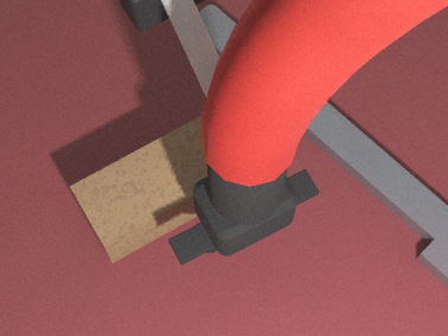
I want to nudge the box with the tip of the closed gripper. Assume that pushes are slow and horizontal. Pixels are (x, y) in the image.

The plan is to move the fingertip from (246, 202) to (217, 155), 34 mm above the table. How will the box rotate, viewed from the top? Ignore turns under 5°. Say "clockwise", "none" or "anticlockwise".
anticlockwise
